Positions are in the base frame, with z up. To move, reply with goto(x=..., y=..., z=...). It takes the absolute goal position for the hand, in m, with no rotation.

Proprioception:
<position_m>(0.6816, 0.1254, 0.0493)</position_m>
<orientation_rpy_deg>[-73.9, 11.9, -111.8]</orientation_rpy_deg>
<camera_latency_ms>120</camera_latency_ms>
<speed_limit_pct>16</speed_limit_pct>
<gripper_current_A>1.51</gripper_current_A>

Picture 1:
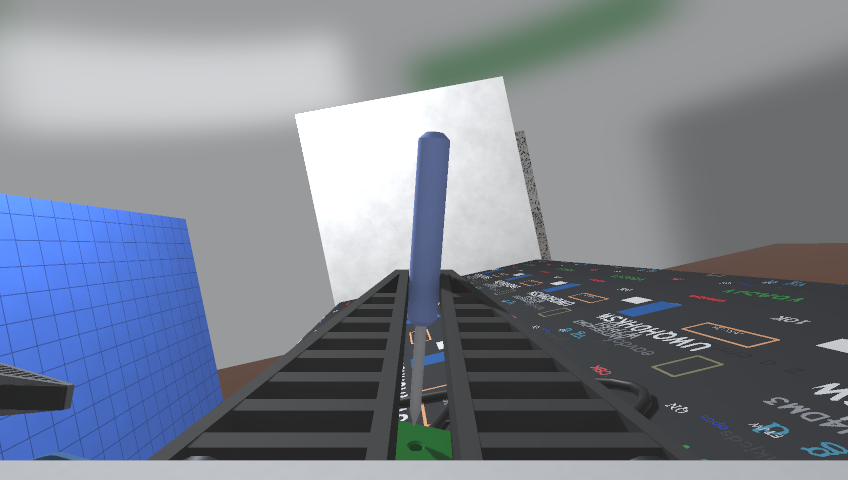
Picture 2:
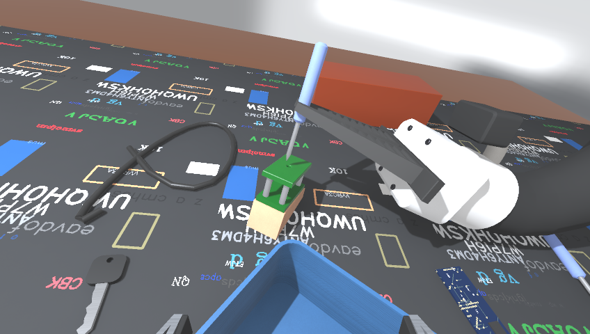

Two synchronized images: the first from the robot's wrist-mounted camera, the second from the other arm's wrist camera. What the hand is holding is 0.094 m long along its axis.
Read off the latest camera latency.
120 ms
